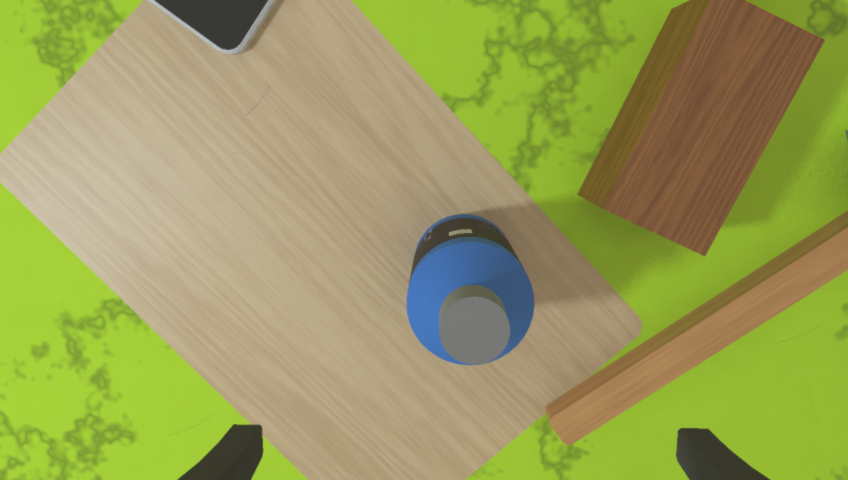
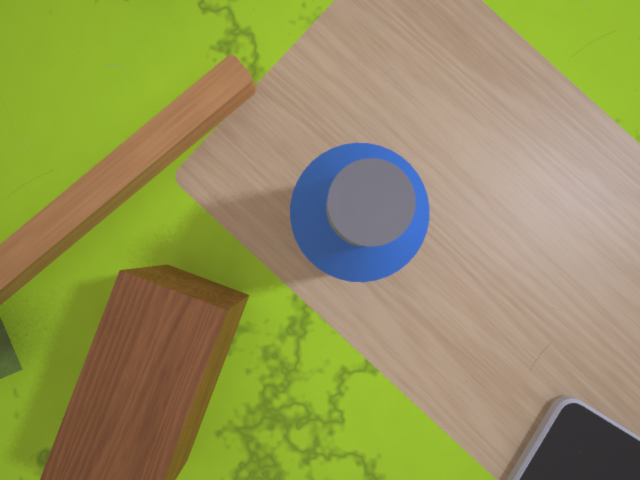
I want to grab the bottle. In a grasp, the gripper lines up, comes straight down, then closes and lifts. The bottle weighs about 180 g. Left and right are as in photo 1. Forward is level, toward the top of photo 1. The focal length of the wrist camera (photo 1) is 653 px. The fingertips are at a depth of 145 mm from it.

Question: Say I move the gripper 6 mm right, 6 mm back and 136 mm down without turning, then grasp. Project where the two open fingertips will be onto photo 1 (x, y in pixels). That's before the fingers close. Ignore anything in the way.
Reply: [362, 299] and [577, 300]

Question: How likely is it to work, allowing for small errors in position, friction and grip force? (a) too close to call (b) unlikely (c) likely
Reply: c
